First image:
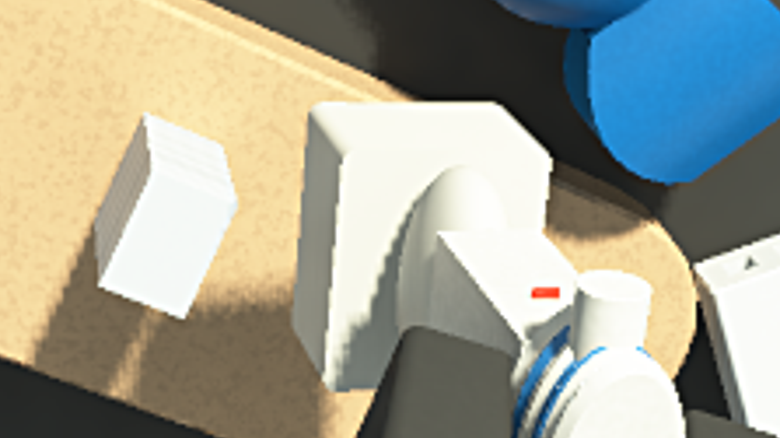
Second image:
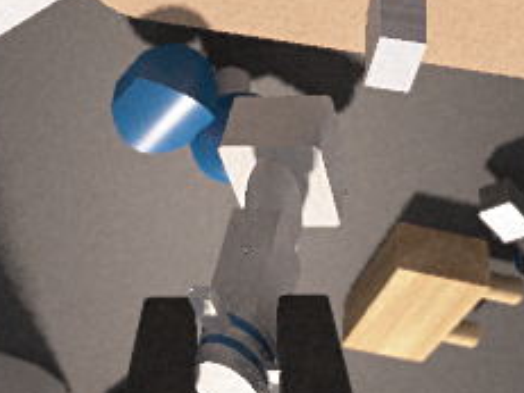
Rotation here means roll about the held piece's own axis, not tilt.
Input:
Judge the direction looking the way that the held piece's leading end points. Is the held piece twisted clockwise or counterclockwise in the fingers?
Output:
Counterclockwise
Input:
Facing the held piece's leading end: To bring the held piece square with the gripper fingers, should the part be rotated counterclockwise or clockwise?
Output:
Counterclockwise
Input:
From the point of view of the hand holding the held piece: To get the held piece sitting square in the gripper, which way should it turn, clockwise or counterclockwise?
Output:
Clockwise
